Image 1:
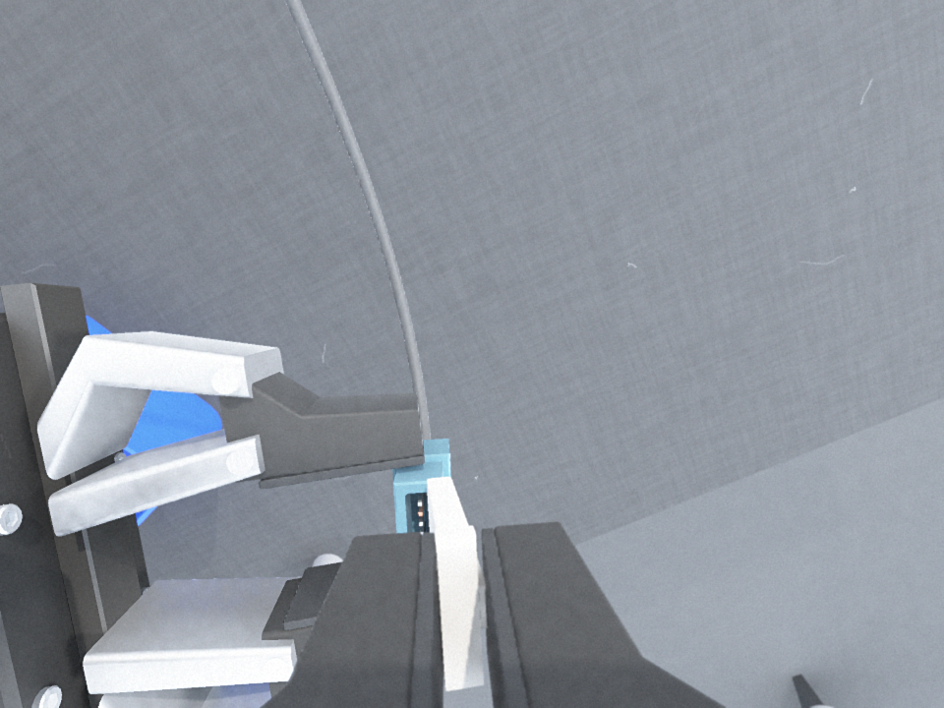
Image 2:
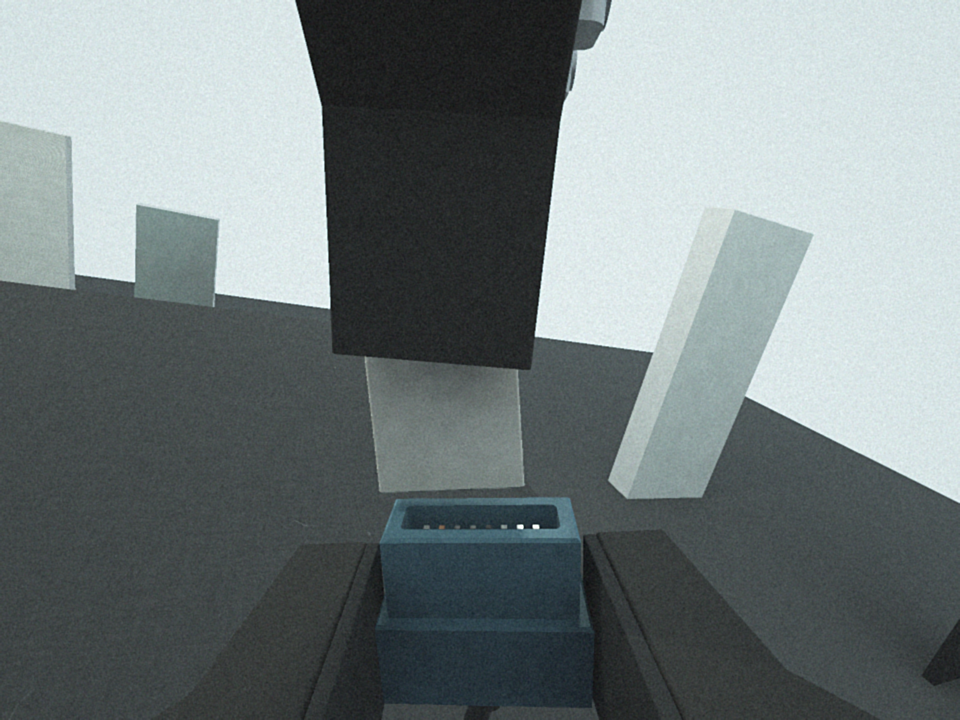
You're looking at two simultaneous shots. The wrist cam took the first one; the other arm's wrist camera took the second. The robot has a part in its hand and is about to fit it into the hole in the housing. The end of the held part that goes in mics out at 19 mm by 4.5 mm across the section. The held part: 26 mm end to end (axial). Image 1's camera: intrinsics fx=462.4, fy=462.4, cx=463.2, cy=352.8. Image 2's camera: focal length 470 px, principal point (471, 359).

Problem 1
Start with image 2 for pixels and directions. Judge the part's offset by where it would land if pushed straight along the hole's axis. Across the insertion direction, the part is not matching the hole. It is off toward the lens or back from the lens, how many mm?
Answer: Back from the lens, 4 mm.

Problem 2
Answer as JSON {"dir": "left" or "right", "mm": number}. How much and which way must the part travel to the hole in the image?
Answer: {"dir": "right", "mm": 3}

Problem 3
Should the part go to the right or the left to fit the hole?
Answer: It should go to the right.

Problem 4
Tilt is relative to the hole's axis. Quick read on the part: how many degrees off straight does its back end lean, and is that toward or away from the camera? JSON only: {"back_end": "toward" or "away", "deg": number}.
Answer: {"back_end": "away", "deg": 6}

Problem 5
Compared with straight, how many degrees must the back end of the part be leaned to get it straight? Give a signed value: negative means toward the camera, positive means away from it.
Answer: -6°
